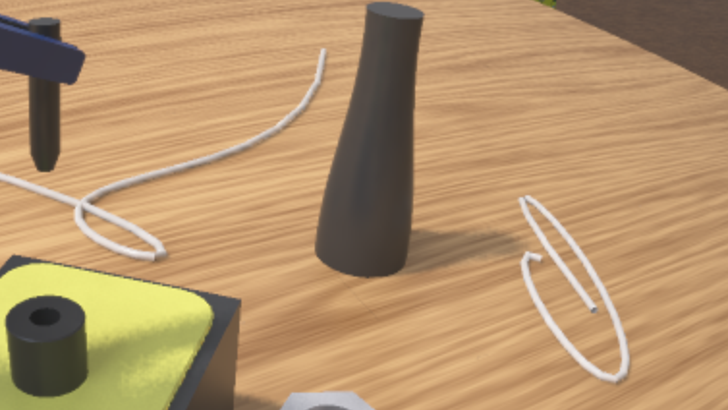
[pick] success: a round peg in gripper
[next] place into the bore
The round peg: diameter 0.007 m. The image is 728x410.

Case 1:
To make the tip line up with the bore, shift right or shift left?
Left
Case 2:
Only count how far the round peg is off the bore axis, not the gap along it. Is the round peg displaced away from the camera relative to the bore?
Yes
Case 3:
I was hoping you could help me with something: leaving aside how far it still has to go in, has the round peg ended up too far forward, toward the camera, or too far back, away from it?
back
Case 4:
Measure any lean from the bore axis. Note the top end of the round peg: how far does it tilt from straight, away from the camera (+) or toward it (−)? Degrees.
3°
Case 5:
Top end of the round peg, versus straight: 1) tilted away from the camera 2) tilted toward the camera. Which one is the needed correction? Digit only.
2
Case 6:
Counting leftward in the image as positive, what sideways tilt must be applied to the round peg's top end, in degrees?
2°
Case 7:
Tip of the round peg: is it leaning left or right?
Left.
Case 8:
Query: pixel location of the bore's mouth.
(45, 316)
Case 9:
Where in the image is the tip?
(45, 168)
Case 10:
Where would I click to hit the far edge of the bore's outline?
(44, 308)
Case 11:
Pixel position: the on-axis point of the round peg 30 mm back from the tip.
(44, 40)
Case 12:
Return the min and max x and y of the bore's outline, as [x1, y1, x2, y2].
[29, 307, 60, 326]
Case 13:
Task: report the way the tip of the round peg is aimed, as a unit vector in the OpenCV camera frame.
[-0.07, 0.81, 0.59]
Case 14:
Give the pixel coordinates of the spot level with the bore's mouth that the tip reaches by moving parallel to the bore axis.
(53, 292)
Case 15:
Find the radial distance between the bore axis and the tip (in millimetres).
10.3 mm
